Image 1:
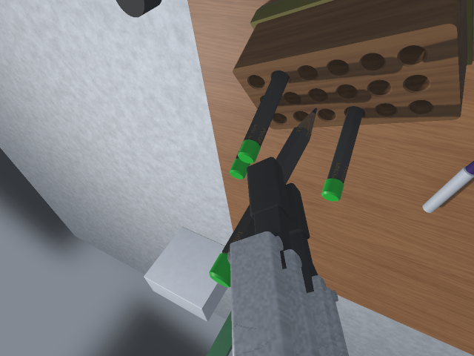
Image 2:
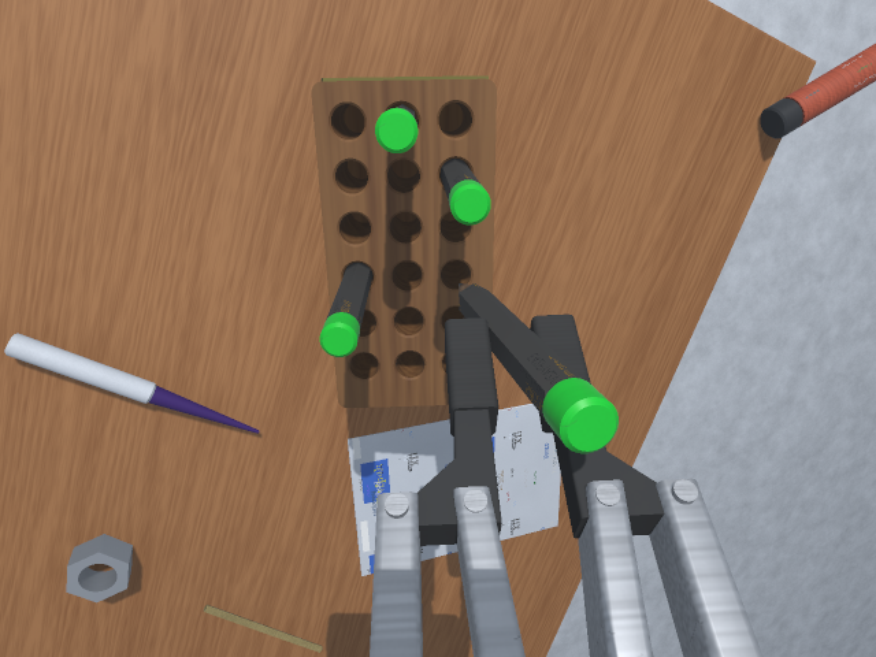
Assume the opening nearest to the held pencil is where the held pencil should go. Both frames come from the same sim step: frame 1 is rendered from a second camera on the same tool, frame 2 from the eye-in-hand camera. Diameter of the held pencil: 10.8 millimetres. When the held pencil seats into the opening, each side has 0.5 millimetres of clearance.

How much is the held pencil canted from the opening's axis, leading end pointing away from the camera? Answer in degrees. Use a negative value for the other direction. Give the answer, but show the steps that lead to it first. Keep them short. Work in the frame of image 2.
Leading end at (459, 284)
50 mm back along its center line: (501, 330)
If it were straight, that would be at (473, 342)
The difference has a component of 4.7 px nearer to the camera
At about 3.56 px/mm, that's 4.7 / 3.56 = 1.3 mm
Its back end leans asin(1.3 / 50) = 1° that way, so its leading end points further from the camera
=> +1
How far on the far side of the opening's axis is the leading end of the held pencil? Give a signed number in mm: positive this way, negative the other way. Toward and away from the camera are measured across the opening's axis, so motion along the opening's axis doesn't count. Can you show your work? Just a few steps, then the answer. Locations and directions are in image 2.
Image 2: leading end at (459, 284), opening at (456, 275)
Image 1: leading end at (316, 108), opening at (337, 68)
Let g be the gap along the axis, d the offset away from image 2's camera, and s the offset to the right in image 2
s ≈ 0.6 mm
In image 2 it looks 3.4 mm out along the axis: 0.29 g + 0.96 d = 3.4
In image 1 it looks 22.1 mm out along the axis: 0.69 g - 0.49 d - 0.53 s = 22.1
Solving: g = 28.8 mm, d = -5.2 mm
=> -5.2
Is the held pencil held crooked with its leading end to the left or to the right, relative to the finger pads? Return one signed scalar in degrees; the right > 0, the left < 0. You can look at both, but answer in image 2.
-8
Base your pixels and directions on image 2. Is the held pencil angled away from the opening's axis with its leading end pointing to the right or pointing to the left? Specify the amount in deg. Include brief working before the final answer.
Leading end at (459, 284)
50 mm back along its center line: (501, 330)
If it were straight, that would be at (473, 342)
The difference has a component of 30.1 px to the right
At about 3.88 px/mm, that's 30.1 / 3.88 = 7.8 mm
Its back end leans asin(7.8 / 50) = 9° that way, so its leading end points to the left
=> left, 9 degrees
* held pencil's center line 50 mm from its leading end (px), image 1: (277, 177)
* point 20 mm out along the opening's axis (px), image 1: (329, 94)
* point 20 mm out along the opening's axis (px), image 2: (459, 291)
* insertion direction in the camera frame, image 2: [-0.04, -0.37, 0.93]
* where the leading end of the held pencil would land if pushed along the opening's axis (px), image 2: (454, 262)
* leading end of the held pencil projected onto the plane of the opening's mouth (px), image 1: (329, 71)
